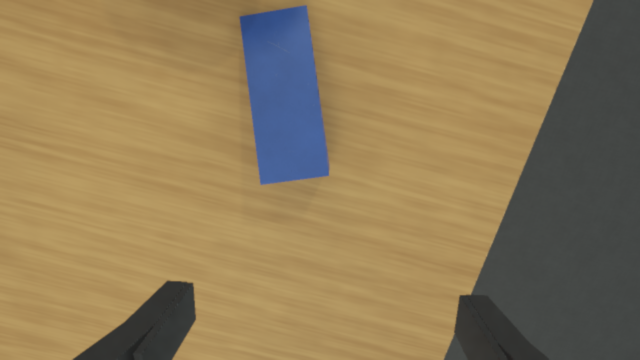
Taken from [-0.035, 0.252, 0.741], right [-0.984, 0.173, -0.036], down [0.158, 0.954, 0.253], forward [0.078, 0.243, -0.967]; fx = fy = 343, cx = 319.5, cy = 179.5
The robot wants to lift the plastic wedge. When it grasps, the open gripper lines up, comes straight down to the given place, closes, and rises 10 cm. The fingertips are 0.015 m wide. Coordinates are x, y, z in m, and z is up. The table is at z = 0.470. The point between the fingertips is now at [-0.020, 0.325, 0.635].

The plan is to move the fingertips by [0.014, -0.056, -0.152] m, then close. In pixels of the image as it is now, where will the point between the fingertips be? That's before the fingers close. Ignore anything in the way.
[297, 119]

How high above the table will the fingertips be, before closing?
0.014 m

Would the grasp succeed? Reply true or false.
true
